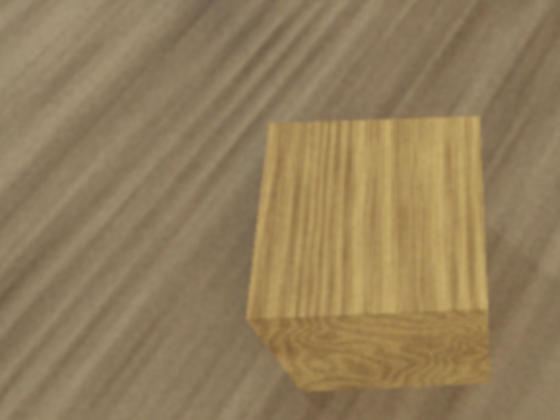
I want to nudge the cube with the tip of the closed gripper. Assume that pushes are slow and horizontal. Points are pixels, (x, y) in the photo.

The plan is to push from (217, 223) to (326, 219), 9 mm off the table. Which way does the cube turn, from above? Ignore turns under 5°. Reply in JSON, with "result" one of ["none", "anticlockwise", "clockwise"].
{"result": "clockwise"}
